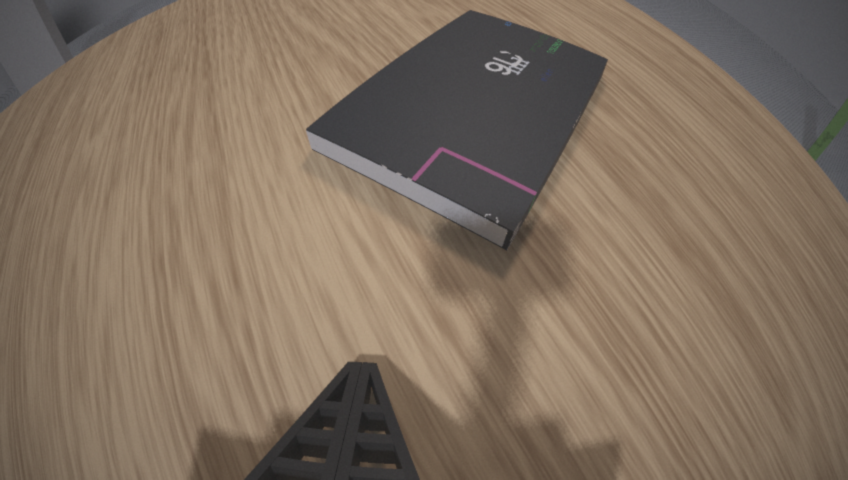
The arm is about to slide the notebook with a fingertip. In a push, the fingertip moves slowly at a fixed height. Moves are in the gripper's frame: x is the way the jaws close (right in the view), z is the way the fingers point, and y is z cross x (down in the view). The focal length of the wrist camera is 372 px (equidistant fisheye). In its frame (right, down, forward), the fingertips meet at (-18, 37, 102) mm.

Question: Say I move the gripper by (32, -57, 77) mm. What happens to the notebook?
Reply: It slides along with almost no turn.

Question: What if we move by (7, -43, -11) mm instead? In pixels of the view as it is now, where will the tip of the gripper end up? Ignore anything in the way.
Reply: (372, 249)

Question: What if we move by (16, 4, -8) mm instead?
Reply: (418, 401)
